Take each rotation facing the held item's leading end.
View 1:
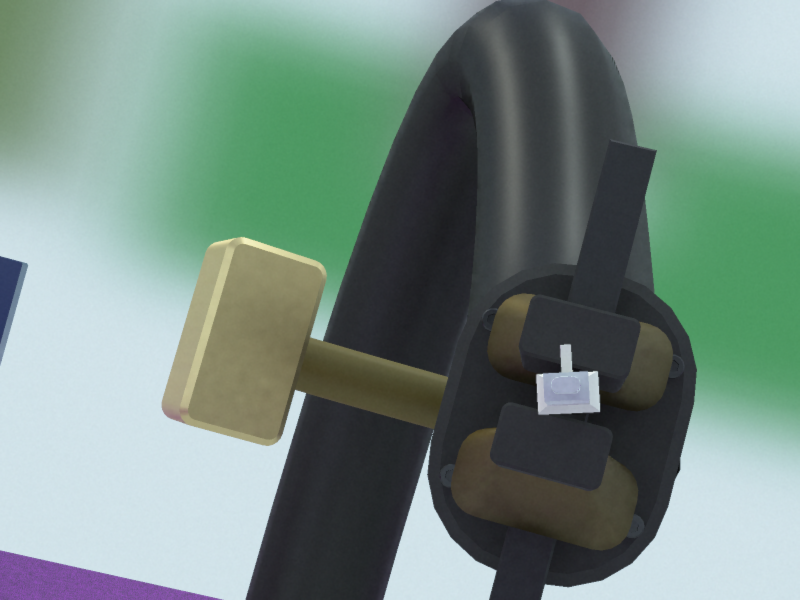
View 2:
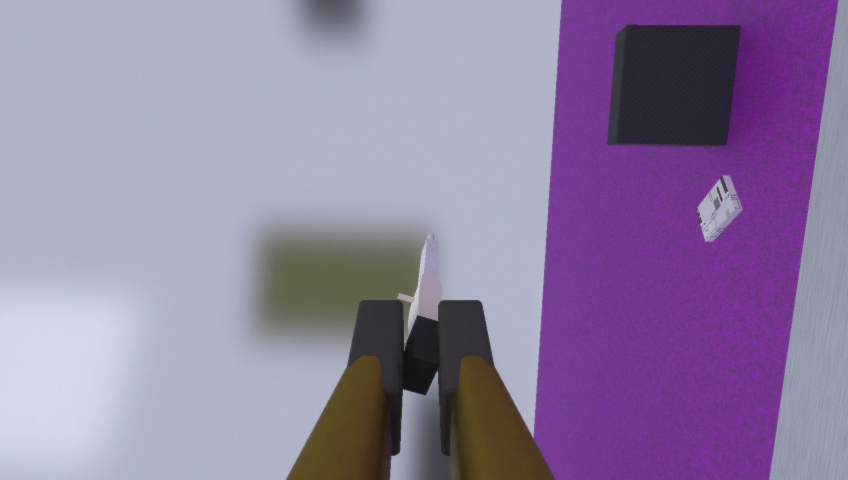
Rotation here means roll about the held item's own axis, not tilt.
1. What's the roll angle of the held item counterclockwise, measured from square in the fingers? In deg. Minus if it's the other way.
18

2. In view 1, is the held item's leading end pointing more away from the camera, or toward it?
Toward
